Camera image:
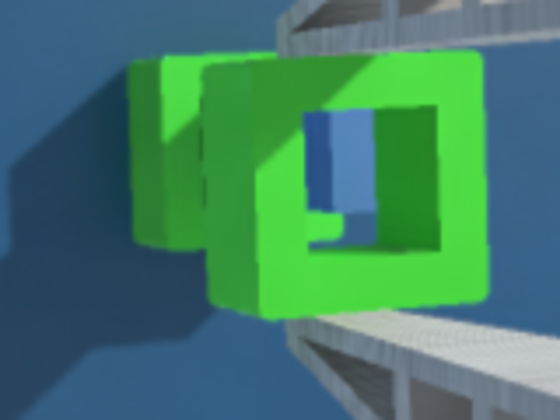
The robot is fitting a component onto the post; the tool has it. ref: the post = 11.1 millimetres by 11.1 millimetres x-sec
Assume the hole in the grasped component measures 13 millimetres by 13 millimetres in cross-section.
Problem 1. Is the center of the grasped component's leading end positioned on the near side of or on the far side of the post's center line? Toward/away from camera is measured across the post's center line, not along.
near side

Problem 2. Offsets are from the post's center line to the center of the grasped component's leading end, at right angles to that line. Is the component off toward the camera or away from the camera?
toward the camera

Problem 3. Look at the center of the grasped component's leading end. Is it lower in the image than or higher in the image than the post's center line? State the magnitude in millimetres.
lower, 3 mm

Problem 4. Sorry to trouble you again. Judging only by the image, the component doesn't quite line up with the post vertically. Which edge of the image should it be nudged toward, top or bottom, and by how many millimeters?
Top, 3 mm

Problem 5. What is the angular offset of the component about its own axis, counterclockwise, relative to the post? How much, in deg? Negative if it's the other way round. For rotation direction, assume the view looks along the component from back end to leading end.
0

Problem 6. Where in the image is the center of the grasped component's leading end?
x=312, y=179

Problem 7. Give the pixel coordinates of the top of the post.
x=382, y=154

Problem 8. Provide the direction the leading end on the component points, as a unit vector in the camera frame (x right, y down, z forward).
[-0.24, -0.04, 0.97]

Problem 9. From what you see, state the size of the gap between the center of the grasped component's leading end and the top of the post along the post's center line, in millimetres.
5 mm

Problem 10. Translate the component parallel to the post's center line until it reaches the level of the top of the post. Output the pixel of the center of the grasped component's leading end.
x=289, y=177
